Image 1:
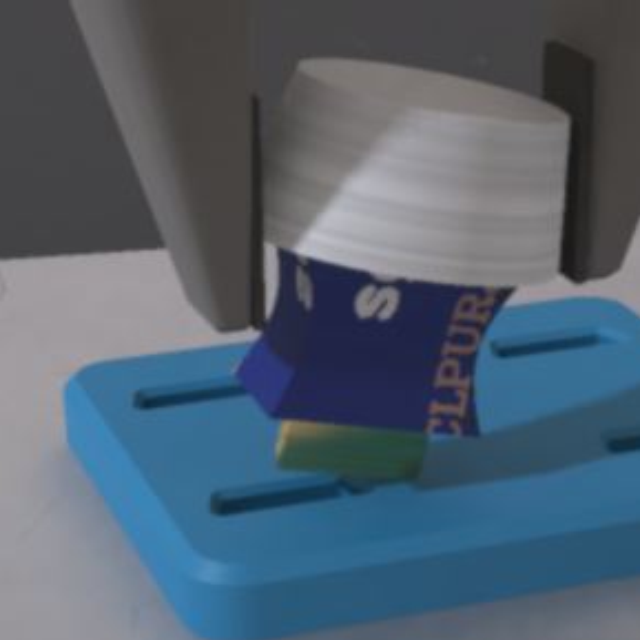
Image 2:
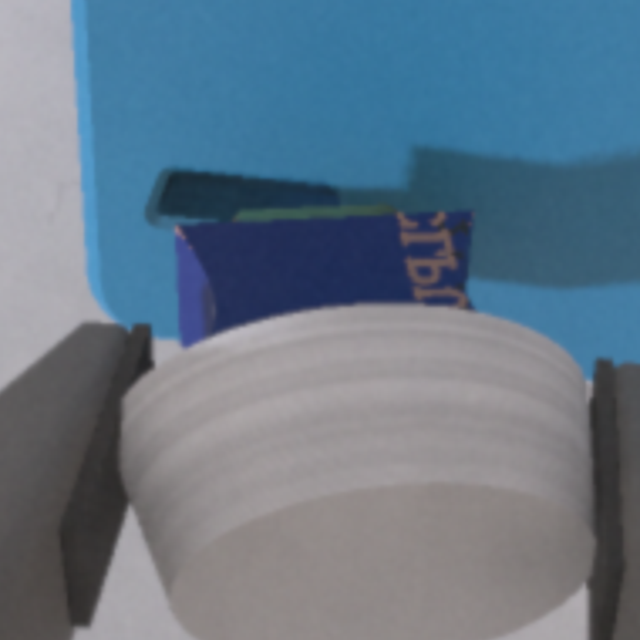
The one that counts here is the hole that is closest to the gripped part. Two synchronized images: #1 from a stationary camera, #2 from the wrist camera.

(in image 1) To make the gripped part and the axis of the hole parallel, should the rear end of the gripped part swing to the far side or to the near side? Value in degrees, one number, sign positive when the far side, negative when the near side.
-2

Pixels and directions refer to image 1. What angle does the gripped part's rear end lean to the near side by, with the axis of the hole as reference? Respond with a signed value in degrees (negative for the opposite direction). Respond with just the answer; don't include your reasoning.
-2

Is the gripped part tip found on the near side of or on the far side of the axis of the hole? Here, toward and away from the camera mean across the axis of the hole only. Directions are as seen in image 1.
far side

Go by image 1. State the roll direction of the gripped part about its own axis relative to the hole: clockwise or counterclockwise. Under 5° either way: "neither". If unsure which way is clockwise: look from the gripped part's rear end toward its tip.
neither

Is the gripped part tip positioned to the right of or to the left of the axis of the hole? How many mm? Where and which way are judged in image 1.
right, 6.5 mm

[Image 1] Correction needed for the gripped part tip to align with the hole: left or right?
left

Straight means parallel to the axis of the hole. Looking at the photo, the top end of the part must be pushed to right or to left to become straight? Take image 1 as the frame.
left
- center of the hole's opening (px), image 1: (288, 492)
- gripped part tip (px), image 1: (340, 466)
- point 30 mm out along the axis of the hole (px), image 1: (282, 255)
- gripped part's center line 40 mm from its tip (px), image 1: (421, 149)
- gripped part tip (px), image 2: (315, 228)
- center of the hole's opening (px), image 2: (251, 206)
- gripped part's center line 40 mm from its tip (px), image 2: (376, 516)
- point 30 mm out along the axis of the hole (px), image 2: (197, 390)
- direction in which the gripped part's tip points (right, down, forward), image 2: [-0.22, -0.63, 0.74]
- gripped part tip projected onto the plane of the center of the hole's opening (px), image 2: (318, 215)
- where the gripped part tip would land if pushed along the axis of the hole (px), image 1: (341, 484)
